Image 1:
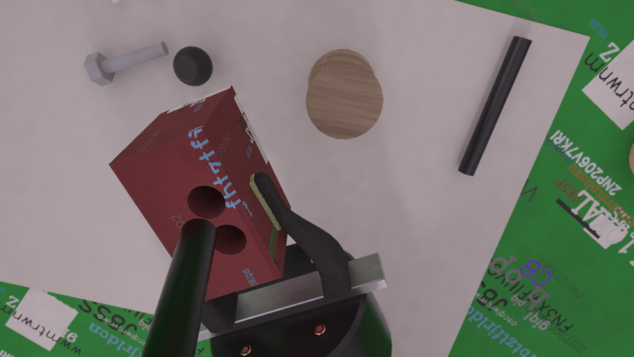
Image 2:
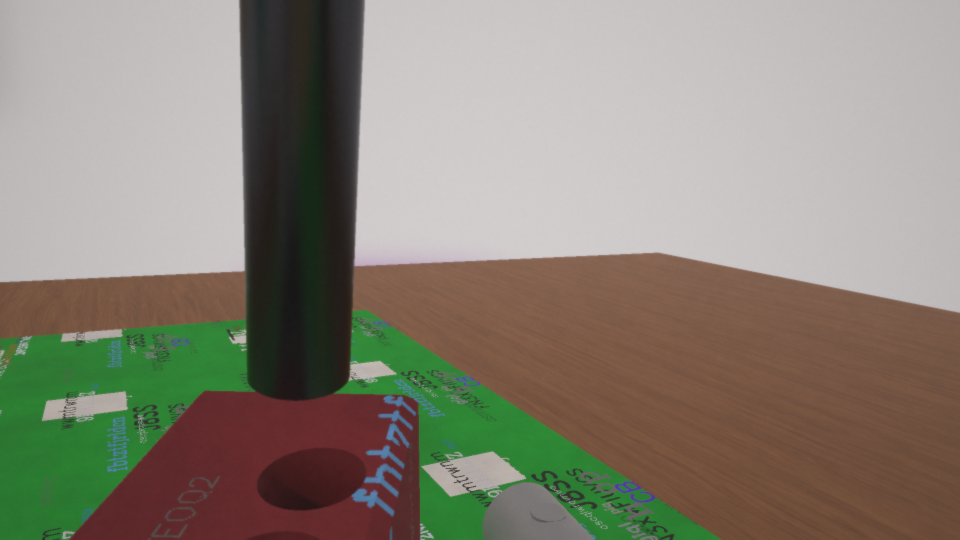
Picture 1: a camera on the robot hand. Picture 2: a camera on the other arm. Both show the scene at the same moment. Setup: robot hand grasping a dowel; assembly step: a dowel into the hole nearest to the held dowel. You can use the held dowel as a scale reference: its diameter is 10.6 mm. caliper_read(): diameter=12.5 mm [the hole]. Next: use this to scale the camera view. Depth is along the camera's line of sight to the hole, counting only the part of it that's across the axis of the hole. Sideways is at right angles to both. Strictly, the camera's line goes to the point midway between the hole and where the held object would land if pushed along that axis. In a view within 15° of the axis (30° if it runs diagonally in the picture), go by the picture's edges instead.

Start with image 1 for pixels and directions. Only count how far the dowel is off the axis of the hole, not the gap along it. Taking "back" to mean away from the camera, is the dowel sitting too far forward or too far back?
too far back

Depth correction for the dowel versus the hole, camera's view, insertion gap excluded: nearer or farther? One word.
nearer

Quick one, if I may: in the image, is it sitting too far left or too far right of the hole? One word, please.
right

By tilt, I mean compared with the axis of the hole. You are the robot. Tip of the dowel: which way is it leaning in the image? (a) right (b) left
b

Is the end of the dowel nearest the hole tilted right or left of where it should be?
left

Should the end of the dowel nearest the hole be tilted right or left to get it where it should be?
right
